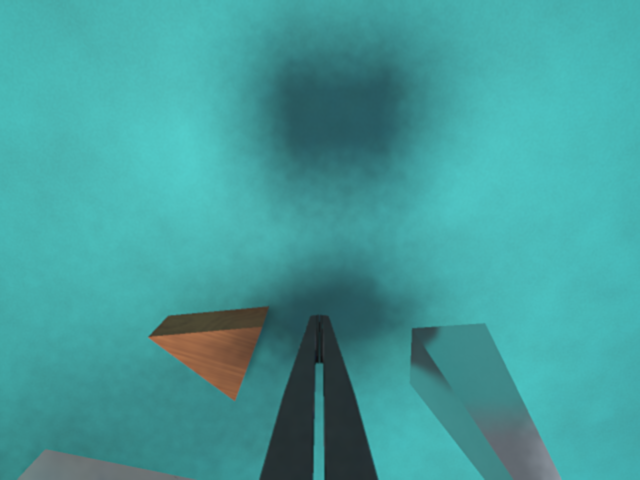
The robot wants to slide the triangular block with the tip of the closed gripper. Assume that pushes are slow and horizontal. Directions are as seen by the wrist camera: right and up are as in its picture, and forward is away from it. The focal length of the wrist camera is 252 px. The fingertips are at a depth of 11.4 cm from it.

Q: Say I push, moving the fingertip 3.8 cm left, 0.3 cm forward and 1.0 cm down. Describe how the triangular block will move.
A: It slides, and turns counterclockwise by about 20° (seen from above).

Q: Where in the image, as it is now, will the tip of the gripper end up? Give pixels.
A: [237, 336]

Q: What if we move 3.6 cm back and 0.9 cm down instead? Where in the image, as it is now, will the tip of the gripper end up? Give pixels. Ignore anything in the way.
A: [319, 383]
